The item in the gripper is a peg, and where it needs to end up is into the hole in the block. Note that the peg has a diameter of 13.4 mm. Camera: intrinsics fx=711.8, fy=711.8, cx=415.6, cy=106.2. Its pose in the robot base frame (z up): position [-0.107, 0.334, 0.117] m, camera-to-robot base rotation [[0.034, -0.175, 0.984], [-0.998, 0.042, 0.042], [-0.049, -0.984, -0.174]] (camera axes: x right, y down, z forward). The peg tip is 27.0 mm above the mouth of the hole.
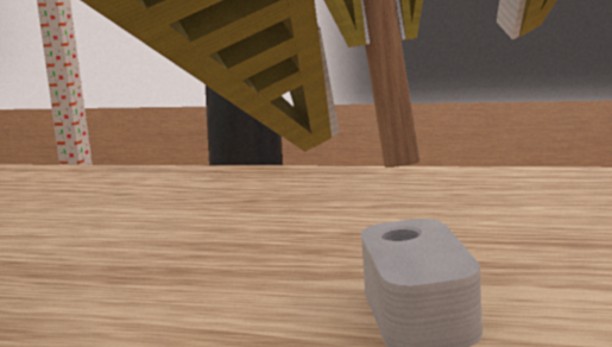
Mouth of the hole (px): x=400, y=233
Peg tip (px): x=402, y=163
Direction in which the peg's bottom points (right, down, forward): [0.16, 0.99, 0.04]
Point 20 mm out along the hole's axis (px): x=397, y=182
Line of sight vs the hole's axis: 70°
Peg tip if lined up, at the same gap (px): x=396, y=163
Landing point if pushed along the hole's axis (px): x=406, y=233

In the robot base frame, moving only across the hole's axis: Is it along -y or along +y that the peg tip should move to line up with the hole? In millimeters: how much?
+y, 2.2 mm

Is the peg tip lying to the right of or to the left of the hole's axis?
Right

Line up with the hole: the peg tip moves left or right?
Left

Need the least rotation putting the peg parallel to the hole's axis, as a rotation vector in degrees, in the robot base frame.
[7, -7, 0]

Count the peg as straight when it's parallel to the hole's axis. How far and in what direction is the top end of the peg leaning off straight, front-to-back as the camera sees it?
8° away from the camera

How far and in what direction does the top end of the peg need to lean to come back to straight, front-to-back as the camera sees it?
8° toward the camera

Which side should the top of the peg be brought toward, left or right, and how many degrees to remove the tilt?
Right, 6°

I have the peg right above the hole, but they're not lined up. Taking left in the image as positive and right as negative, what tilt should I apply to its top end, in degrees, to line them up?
-6°
